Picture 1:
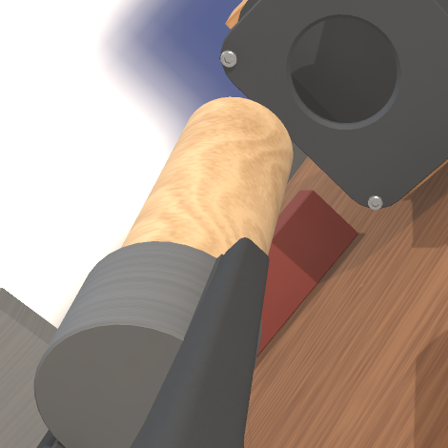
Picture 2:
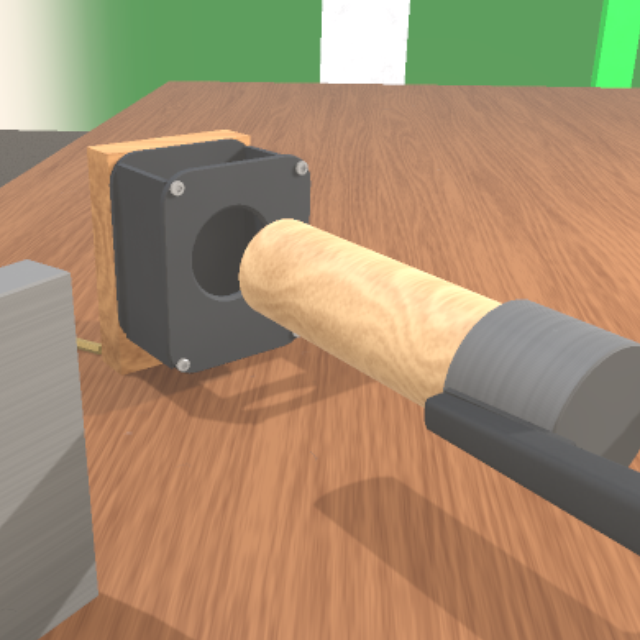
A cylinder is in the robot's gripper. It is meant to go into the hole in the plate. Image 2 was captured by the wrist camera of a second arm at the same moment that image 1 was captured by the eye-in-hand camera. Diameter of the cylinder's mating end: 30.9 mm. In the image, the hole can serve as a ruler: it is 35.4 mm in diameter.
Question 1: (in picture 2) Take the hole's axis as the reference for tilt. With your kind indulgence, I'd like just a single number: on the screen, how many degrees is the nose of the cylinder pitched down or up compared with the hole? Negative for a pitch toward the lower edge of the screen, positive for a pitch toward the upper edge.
+2°
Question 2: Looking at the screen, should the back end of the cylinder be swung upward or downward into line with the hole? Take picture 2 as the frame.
upward
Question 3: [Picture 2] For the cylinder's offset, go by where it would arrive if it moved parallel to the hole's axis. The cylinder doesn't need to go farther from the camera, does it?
Yes, it does.
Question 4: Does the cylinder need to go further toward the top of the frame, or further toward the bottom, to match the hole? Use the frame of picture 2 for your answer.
Further toward the bottom
